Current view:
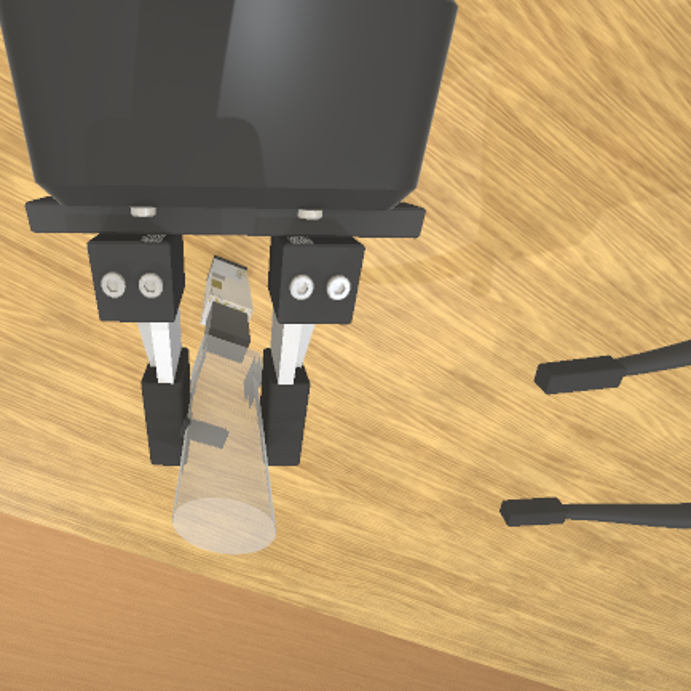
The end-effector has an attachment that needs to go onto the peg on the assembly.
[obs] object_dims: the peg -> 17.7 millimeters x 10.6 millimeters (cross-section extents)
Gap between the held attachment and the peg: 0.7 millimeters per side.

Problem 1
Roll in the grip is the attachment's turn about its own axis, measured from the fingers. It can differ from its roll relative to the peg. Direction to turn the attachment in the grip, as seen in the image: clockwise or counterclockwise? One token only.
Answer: counterclockwise

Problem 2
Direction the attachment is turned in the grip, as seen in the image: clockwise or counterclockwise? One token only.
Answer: clockwise
